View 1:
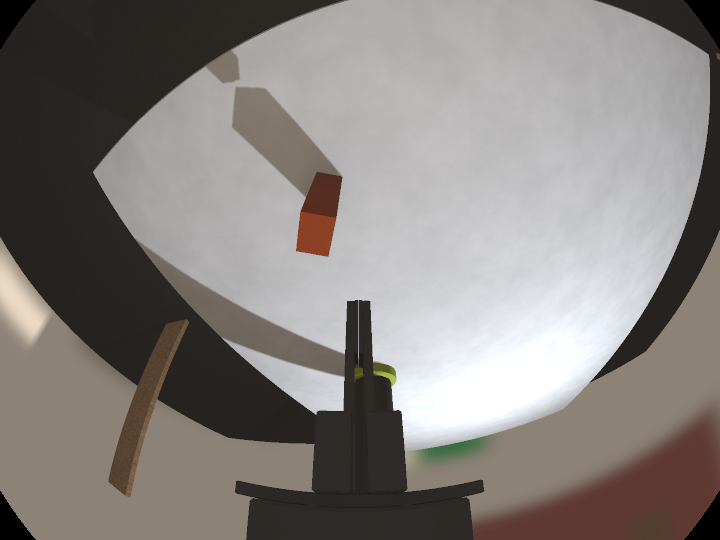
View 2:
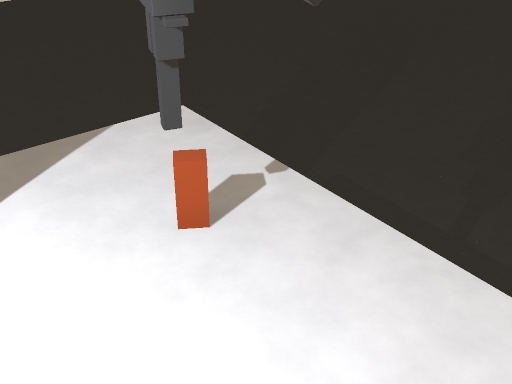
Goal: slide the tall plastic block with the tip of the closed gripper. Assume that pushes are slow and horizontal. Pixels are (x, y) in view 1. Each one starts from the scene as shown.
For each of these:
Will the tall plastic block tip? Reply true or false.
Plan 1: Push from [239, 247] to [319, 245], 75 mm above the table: true
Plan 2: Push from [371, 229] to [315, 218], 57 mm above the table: true
